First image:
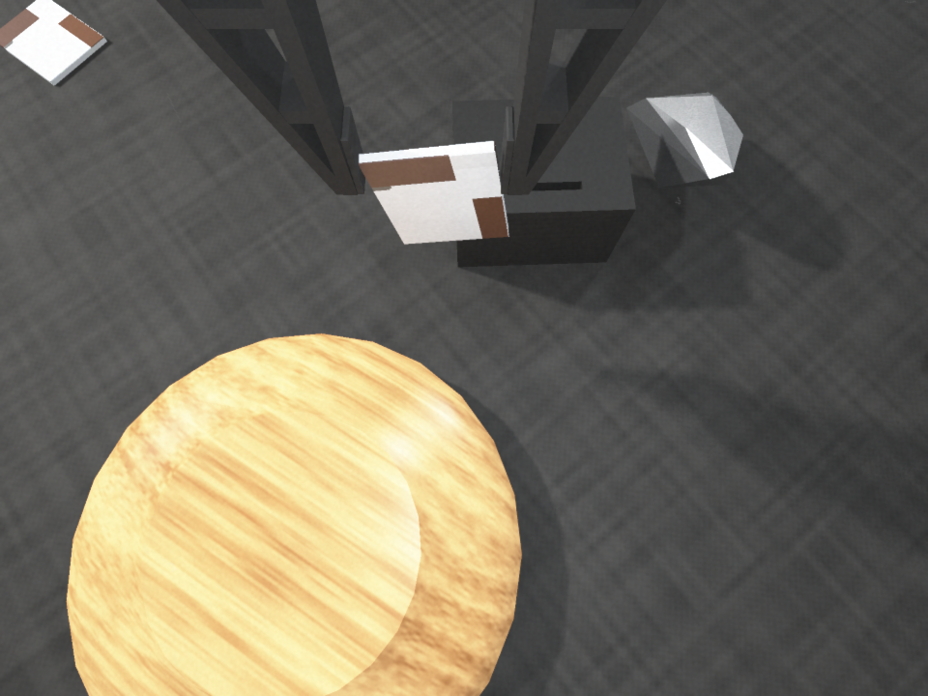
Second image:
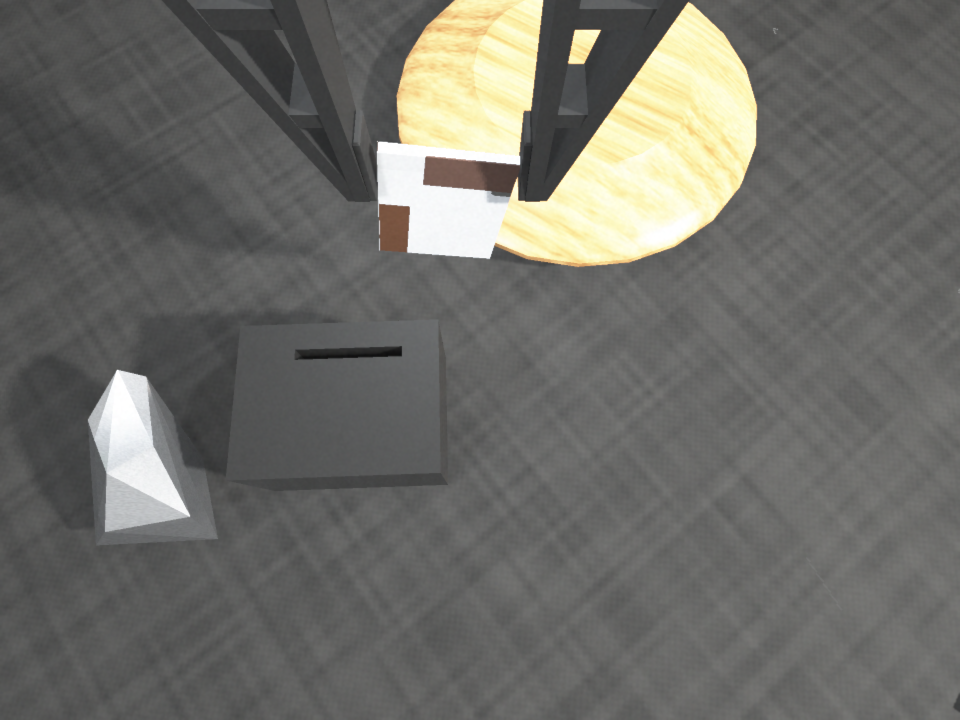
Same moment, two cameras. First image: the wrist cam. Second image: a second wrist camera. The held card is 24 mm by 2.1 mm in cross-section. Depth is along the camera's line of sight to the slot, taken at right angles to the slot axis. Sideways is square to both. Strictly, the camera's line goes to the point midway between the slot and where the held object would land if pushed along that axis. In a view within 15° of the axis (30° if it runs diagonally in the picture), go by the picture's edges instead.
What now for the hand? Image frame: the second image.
Swing the held card's top 8.8° to the left, pivoting on its leading end. Twist it 2.0° anticlockwise, as seen from its top. Move the held card 0.0261 m to the left and 0.0112 m nearer to the camera. Then guide it straight in.
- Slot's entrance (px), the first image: [535, 186]
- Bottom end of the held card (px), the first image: [455, 236]
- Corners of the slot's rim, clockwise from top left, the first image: [487, 184], [581, 181], [582, 189], [487, 192]
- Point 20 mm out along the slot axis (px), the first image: [546, 134]
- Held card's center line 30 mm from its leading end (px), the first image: [427, 159]
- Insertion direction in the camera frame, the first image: [0.00, 0.29, 0.96]
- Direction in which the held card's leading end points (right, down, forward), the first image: [0.15, 0.26, 0.95]
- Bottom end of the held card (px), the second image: [435, 250]
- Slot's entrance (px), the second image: [348, 352]
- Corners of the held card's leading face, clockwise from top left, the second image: [380, 242], [489, 250], [489, 258], [379, 250]
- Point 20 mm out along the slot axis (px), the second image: [325, 321]
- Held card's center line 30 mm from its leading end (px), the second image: [449, 161]
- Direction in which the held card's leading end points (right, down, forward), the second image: [-0.15, 0.33, 0.93]
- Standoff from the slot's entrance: 0.0107 m
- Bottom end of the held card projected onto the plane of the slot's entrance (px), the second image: [438, 272]
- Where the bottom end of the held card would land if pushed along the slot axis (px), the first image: [456, 257]
